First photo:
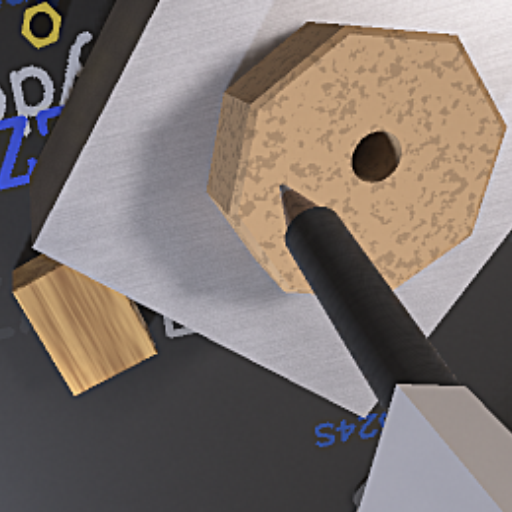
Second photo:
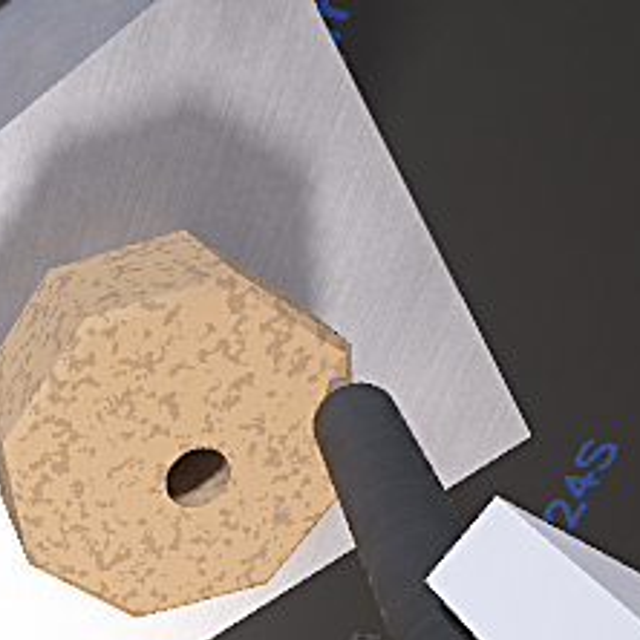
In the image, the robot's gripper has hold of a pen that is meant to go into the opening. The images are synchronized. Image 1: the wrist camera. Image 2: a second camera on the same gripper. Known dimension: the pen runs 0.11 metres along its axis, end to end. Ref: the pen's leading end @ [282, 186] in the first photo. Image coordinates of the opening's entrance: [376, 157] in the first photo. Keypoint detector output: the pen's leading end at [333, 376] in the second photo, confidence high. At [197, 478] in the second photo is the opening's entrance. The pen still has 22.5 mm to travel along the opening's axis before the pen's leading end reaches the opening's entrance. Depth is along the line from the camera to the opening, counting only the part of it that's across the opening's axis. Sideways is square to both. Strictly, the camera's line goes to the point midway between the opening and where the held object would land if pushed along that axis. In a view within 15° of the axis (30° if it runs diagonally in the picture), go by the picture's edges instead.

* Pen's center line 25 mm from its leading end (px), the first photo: [320, 244]
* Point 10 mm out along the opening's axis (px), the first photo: [392, 164]
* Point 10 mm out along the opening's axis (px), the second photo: [215, 502]
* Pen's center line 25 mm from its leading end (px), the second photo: [360, 432]
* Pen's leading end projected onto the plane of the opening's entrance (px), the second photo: [279, 330]
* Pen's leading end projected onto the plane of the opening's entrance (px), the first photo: [256, 167]
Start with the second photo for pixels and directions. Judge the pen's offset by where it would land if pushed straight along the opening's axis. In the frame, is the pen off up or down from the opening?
up
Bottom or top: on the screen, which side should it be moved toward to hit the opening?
bottom
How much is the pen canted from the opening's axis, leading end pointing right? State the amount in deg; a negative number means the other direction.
+15
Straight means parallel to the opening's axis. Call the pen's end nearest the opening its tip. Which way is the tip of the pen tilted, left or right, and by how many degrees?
Right, 15 degrees
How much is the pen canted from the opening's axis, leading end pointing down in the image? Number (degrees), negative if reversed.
+2
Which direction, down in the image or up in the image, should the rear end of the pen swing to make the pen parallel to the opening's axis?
Down
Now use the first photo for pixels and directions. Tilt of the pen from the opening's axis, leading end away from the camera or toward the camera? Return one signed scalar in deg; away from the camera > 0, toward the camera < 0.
-10
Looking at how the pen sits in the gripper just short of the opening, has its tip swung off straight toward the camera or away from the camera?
Its tip has swung 10° toward the camera.
